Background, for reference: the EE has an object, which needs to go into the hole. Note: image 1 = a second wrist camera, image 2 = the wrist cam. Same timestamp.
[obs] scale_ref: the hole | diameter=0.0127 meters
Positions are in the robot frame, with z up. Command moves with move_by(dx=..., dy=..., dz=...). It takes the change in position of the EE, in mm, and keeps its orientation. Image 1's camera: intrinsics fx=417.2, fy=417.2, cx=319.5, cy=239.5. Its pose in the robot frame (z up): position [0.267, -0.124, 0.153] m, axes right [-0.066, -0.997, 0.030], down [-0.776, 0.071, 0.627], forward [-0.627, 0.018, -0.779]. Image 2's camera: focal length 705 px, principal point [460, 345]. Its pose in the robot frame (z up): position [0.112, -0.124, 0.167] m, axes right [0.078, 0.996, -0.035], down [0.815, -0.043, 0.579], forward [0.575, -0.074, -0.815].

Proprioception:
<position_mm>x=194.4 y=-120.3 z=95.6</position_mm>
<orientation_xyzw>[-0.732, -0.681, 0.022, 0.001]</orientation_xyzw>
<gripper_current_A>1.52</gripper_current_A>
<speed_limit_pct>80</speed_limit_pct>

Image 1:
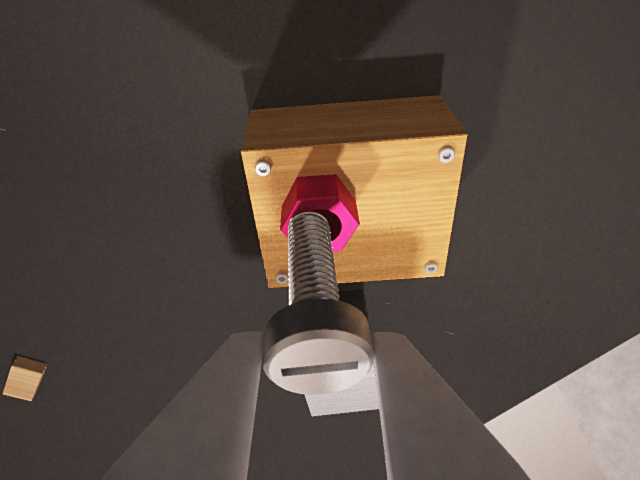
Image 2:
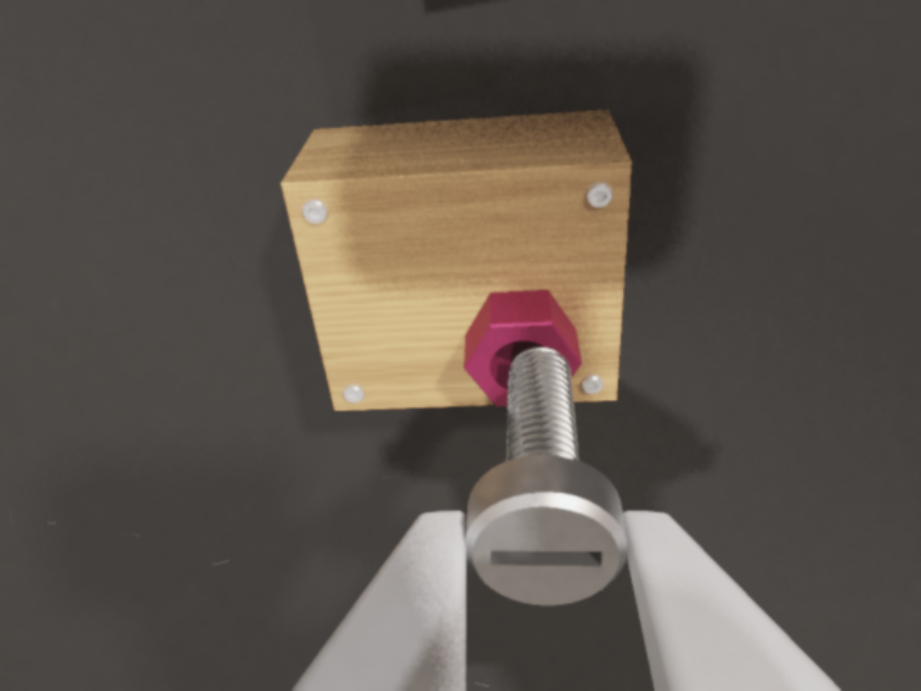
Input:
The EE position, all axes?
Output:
x=194.4 y=-120.3 z=95.6
